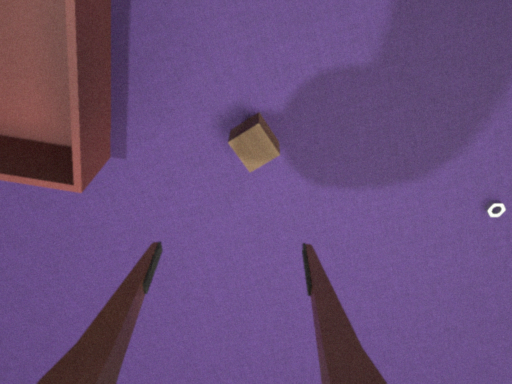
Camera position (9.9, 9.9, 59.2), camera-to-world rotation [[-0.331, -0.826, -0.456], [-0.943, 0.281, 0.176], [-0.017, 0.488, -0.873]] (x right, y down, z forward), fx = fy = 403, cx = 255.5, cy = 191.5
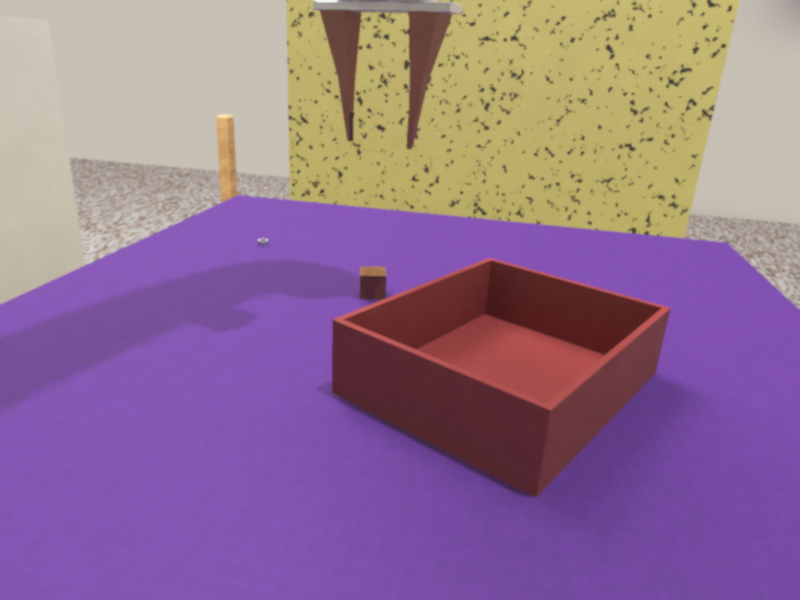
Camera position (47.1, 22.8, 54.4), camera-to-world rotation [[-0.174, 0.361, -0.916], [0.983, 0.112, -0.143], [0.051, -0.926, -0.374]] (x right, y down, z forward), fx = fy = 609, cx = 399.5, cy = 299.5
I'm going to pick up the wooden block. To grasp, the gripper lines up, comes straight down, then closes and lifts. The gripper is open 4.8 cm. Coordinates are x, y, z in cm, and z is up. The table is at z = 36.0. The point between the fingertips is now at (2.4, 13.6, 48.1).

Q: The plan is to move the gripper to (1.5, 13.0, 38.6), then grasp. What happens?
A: The fingers miss it, and close on air.

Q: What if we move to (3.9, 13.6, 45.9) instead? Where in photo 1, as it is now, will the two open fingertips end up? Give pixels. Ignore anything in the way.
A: (158, 179) and (286, 180)

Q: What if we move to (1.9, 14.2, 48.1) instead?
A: (152, 261) and (289, 263)
